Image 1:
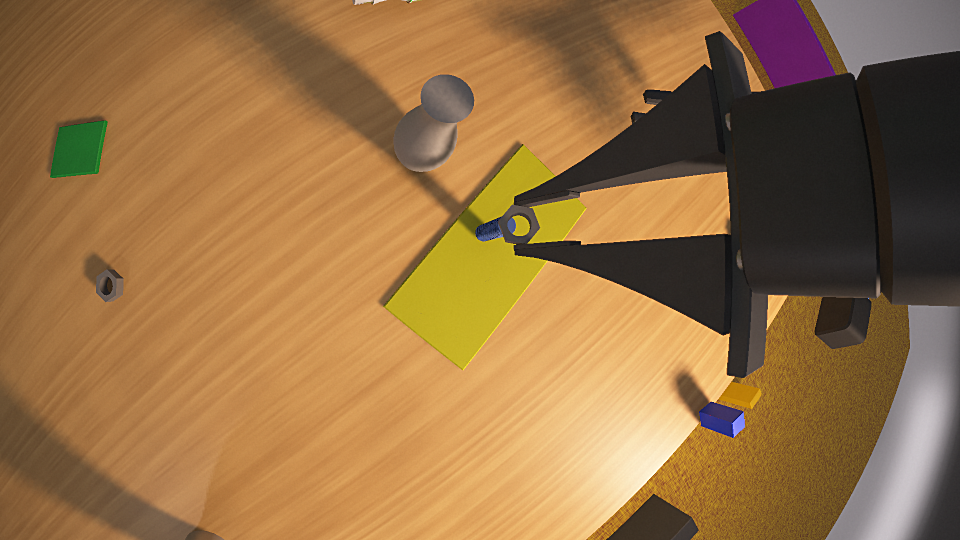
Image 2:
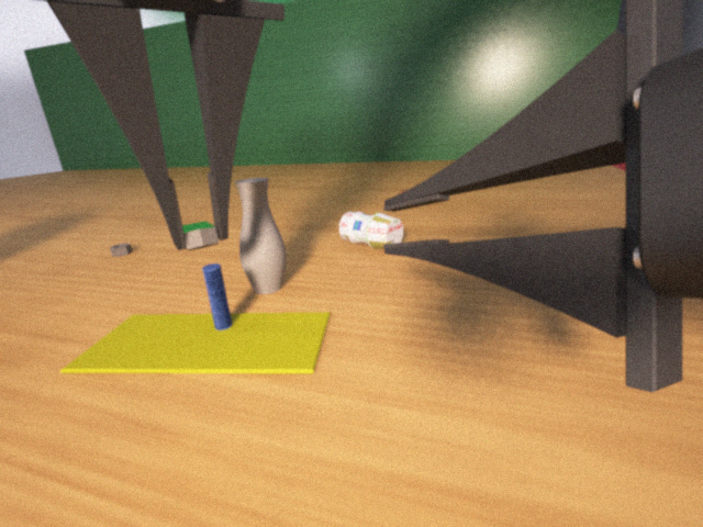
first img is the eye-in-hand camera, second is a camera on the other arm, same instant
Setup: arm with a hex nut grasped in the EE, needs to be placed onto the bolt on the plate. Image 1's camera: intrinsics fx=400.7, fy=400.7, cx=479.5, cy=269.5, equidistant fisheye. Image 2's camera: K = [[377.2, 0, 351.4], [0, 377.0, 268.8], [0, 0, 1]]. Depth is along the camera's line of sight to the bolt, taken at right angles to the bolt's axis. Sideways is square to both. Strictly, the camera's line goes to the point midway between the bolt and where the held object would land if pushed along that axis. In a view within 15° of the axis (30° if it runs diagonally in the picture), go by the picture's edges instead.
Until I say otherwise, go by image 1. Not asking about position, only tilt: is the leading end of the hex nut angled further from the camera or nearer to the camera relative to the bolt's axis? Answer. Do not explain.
further
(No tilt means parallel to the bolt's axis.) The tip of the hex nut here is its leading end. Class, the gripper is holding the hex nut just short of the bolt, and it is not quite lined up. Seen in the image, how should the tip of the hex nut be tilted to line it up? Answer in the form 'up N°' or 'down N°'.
up 7.1°
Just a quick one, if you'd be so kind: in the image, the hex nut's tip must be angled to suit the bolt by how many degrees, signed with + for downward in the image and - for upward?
-7.1°
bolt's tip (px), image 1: (507, 225)
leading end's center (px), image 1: (518, 227)
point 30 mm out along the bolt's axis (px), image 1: (533, 216)
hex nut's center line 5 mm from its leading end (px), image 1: (518, 225)
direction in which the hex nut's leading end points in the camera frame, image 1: [0.03, 0.04, 1.00]
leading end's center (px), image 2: (203, 246)
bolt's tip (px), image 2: (211, 266)
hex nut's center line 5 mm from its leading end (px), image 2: (200, 237)
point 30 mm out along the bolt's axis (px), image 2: (200, 212)
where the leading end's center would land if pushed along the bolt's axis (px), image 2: (207, 267)
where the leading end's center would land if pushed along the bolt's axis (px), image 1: (508, 229)
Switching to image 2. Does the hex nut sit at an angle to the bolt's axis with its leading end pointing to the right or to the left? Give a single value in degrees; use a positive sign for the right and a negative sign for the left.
3.0
